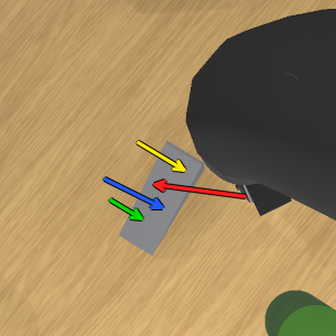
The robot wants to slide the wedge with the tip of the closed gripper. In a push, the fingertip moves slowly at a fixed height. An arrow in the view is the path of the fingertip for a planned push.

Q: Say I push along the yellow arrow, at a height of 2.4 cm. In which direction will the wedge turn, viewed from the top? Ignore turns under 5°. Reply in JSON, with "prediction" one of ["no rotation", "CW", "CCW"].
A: {"prediction": "CW"}
